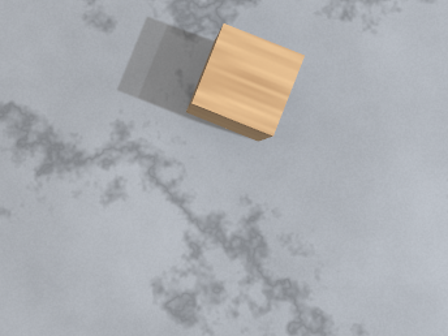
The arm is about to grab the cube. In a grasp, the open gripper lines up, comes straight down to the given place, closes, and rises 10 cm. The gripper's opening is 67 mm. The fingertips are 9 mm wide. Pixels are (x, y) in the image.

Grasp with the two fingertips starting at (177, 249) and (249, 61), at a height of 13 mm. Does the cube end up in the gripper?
No.
